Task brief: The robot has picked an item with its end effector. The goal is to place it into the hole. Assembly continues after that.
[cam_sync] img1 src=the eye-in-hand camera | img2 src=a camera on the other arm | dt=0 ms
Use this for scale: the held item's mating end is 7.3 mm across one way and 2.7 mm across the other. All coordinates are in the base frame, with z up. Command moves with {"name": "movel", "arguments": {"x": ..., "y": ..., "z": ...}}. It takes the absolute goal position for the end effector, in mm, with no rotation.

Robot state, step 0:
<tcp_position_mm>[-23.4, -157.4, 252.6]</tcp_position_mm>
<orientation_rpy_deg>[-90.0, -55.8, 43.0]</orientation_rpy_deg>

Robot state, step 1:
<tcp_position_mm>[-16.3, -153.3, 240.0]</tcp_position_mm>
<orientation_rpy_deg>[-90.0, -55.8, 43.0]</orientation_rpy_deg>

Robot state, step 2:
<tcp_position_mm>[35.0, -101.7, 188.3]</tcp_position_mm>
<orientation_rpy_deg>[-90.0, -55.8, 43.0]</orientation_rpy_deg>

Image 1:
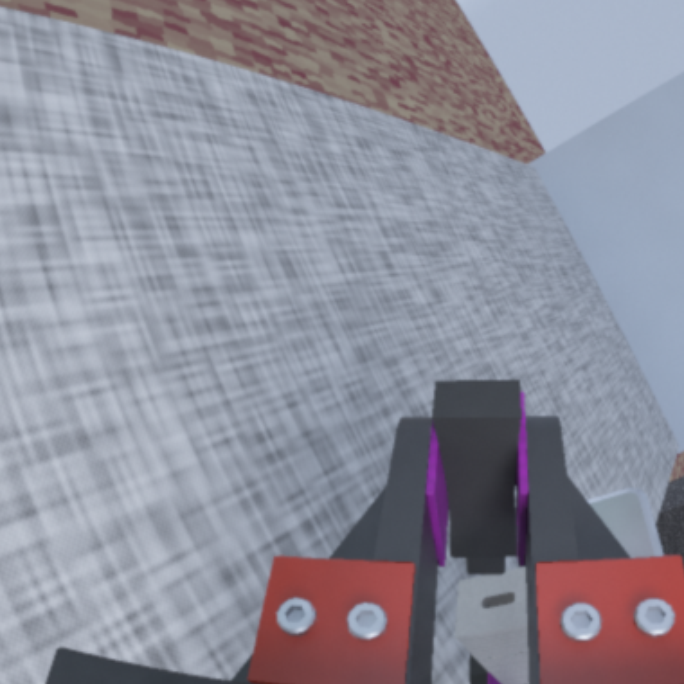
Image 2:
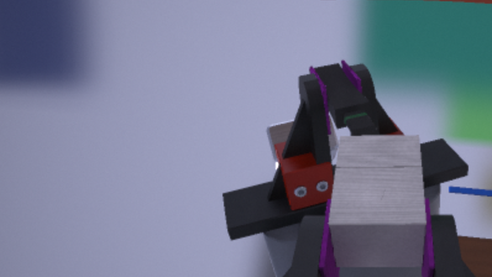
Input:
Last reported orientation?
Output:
[-90.0, -55.8, 43.0]
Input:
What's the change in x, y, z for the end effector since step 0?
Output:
[58.4, 55.7, -64.3]
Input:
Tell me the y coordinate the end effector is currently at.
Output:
-101.7
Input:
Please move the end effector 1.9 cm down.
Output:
{"name": "movel", "arguments": {"x": 35.0, "y": -101.7, "z": 169.3}}
